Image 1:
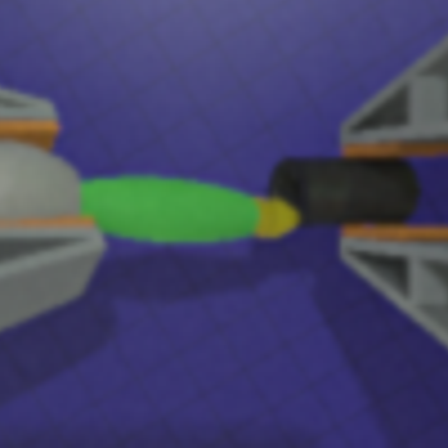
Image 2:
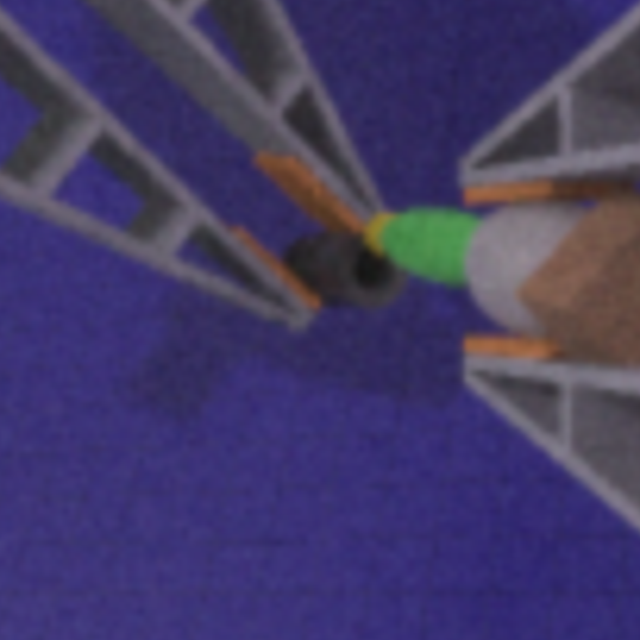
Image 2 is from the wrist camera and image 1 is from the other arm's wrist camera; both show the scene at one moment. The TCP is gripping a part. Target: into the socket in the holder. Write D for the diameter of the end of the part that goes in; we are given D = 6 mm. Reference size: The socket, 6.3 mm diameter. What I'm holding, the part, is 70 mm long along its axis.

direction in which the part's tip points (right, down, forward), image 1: [0.90, 0.07, 0.42]
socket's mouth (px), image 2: [373, 269]
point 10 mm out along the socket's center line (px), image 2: [402, 269]
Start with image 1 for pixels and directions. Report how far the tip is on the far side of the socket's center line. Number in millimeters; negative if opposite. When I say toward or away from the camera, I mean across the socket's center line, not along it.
-3
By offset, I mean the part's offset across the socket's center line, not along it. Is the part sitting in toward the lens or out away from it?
in
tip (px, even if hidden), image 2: [377, 231]
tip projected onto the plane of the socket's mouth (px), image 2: [372, 231]
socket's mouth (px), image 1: [288, 192]
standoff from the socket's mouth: 2 mm
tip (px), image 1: [292, 219]
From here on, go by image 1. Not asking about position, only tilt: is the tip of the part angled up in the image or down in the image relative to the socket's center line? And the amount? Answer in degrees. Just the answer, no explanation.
down, 5 deg
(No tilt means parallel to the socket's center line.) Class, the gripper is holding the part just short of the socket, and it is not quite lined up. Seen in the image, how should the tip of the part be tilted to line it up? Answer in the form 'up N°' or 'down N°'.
up 5°
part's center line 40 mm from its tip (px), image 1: [55, 202]
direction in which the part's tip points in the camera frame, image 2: [-0.27, -0.12, 0.95]
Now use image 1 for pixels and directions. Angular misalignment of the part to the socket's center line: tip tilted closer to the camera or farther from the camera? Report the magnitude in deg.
closer, 4 deg
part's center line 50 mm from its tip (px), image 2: [555, 270]
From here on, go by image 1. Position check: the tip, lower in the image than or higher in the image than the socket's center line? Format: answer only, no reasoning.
lower
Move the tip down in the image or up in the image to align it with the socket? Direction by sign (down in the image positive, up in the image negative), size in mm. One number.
-4
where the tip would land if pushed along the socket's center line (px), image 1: [301, 219]
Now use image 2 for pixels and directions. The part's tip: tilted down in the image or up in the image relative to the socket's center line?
up
